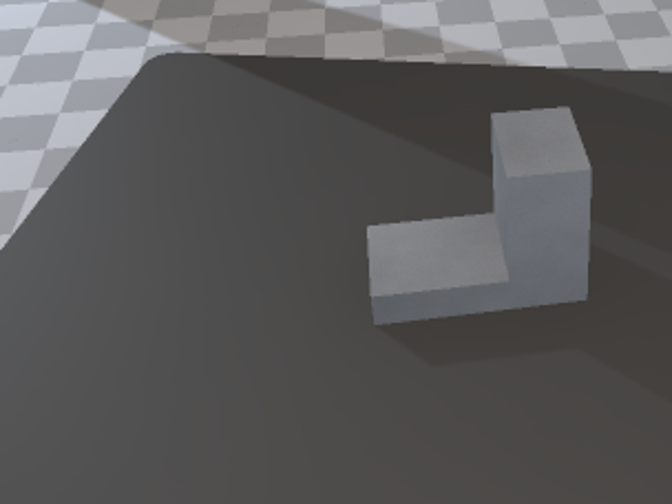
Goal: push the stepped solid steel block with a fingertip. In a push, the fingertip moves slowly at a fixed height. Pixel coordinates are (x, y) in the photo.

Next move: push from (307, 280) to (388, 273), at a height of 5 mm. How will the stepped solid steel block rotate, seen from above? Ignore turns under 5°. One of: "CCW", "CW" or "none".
none
